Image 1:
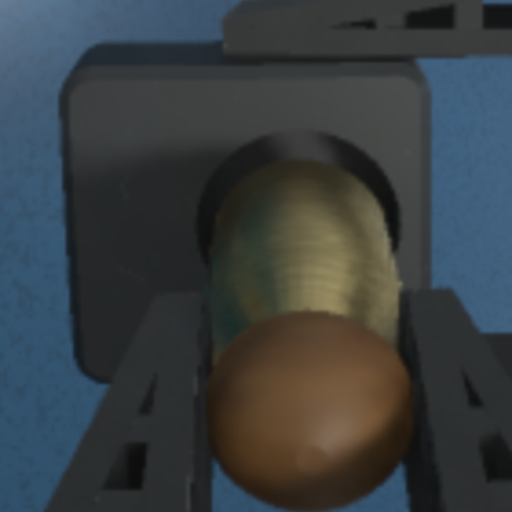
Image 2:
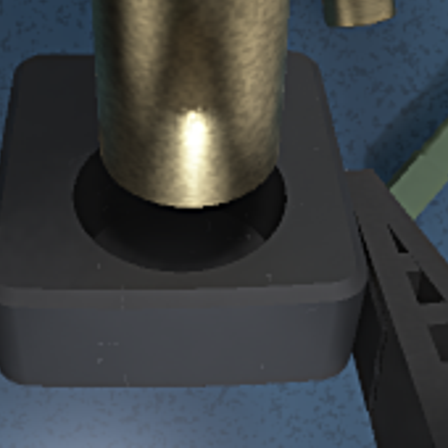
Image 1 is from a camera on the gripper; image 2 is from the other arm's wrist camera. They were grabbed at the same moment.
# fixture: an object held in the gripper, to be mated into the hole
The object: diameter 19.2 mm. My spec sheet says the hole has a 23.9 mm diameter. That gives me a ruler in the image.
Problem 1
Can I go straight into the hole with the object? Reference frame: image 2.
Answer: Yes. It's lined up and straight, so push it straight in.
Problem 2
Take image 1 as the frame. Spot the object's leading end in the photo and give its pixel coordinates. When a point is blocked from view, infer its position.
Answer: [299, 238]
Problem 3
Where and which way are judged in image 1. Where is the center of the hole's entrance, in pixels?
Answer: [298, 227]
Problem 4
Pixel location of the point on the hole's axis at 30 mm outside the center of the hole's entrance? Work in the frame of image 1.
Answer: [305, 324]
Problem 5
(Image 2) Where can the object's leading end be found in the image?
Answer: [189, 147]
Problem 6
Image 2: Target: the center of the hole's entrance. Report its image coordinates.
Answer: [179, 192]
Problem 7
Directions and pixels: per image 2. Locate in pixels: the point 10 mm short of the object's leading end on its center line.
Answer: [190, 75]
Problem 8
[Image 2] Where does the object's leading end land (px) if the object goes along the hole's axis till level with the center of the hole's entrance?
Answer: [188, 192]
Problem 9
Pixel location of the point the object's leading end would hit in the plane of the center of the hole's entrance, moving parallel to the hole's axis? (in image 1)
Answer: [298, 219]
